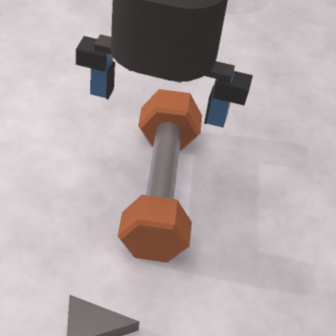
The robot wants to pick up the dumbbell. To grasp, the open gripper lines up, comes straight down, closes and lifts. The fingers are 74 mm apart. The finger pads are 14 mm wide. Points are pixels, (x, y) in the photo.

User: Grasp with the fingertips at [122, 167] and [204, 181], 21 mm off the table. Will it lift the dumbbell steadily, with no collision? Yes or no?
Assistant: Yes
